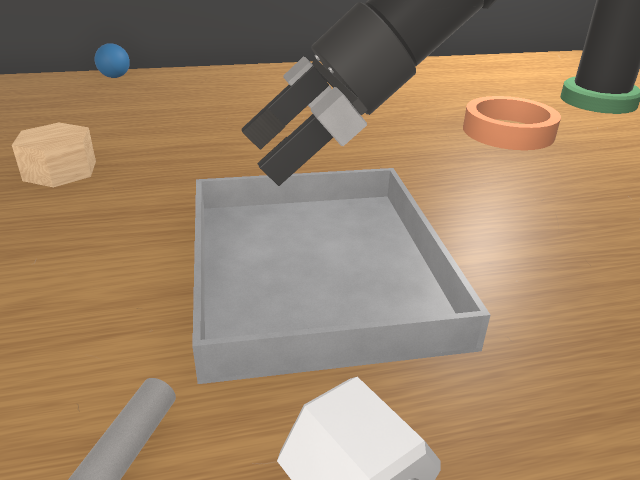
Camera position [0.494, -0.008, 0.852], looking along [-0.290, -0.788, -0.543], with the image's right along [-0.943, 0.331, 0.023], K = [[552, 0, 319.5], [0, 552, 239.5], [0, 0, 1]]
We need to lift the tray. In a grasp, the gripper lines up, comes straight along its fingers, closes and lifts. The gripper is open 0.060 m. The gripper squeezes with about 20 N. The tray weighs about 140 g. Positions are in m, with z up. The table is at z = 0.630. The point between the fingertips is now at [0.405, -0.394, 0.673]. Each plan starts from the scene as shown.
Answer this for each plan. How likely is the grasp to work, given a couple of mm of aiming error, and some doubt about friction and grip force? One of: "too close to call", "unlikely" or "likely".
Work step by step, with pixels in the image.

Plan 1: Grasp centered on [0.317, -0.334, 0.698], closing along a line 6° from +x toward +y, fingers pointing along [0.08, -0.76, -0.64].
Open fingertips: [360, 149] and [432, 137]
Their height above the table: 0.068 m
Way in: clear.
Between the pads: nothing. They close 0.044 m to the side of it.
Answer: unlikely

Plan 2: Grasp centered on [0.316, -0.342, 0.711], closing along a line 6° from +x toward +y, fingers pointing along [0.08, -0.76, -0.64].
Open fingertips: [358, 127] and [431, 116]
Their height above the table: 0.081 m
Way in: clear.
Between the pads: nothing. They close 0.059 m to the side of it.
Answer: unlikely
